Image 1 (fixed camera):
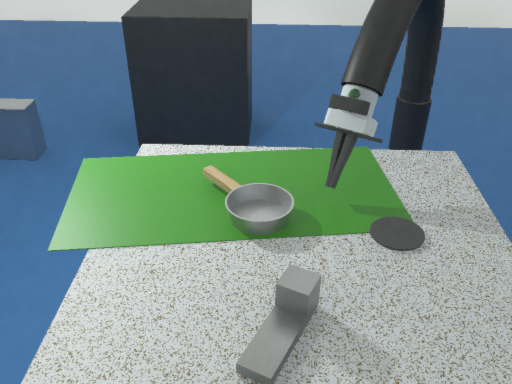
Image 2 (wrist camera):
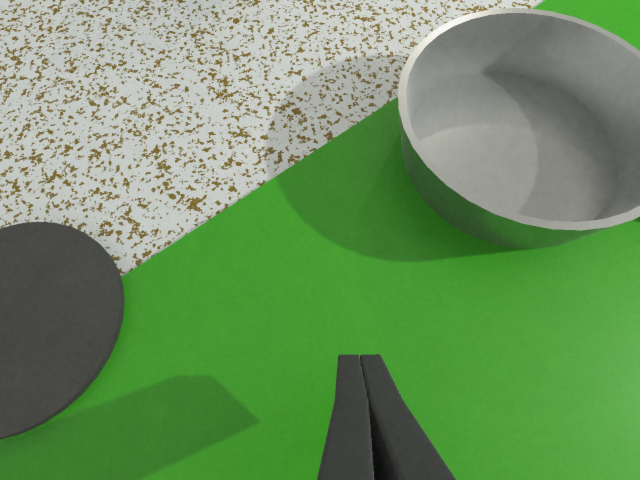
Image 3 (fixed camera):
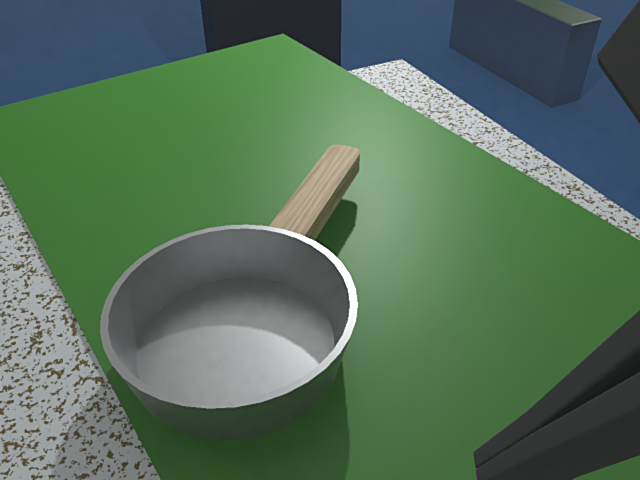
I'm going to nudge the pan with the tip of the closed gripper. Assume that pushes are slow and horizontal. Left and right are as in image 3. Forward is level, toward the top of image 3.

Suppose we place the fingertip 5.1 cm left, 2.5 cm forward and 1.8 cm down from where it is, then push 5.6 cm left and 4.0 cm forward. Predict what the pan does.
It slides, and turns clockwise by about 20° (seen from above).
